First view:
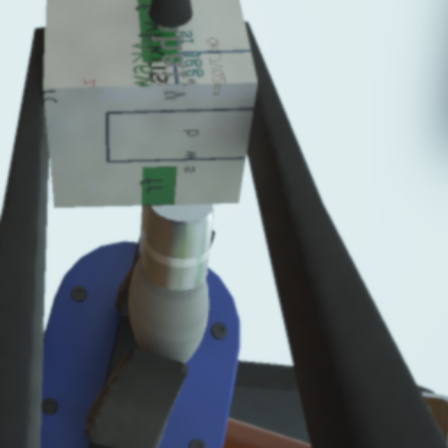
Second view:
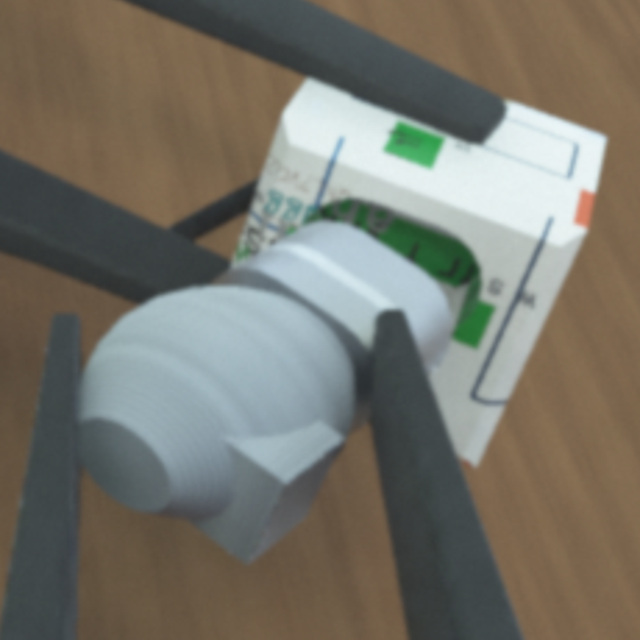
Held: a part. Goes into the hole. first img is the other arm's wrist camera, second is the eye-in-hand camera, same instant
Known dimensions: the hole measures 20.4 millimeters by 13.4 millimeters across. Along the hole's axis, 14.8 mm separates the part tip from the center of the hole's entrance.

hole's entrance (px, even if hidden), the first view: [163, 141]
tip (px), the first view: [178, 193]
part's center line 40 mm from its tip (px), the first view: [163, 350]
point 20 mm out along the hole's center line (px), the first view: [160, 208]
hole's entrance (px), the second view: [387, 268]
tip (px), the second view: [368, 298]
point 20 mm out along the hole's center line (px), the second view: [351, 350]
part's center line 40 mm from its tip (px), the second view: [132, 458]
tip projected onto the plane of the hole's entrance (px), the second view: [393, 241]
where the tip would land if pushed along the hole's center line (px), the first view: [181, 142]

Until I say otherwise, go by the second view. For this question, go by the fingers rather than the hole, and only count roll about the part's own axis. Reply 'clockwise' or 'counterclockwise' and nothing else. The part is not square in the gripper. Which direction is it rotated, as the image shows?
clockwise

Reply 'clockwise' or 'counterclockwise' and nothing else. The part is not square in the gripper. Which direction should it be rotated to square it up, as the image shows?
counterclockwise

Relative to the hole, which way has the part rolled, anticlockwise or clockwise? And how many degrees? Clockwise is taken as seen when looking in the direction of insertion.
clockwise, 4 degrees

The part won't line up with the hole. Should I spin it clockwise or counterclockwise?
Spin it 4° counterclockwise.

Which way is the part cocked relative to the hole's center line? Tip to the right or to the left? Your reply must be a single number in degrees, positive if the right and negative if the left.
18

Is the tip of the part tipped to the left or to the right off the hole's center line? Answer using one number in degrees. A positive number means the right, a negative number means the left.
18

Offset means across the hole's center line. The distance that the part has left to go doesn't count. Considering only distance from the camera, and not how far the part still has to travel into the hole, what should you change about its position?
Move it farther from the camera

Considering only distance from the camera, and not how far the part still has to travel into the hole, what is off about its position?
It is too close to the camera
